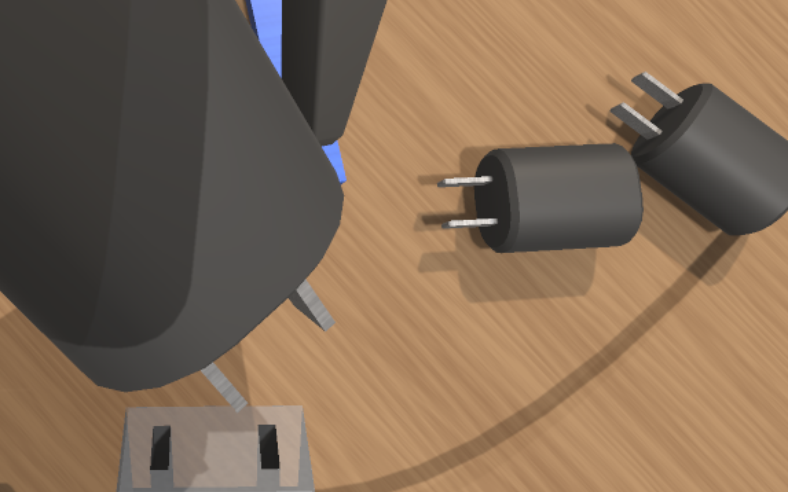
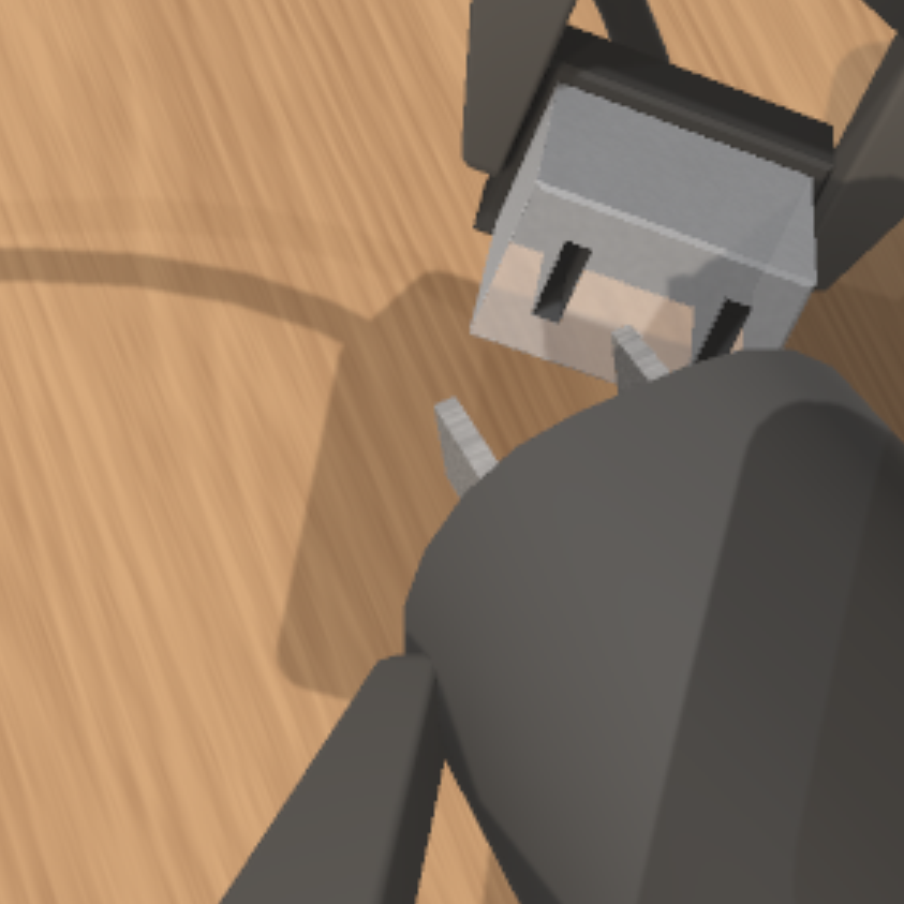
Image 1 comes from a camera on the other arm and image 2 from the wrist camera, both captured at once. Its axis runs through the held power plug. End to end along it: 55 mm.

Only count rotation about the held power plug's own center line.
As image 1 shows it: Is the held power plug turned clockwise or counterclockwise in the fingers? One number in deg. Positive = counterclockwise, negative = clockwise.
2

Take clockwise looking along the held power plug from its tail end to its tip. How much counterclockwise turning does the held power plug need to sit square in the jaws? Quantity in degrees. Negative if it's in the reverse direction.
-2
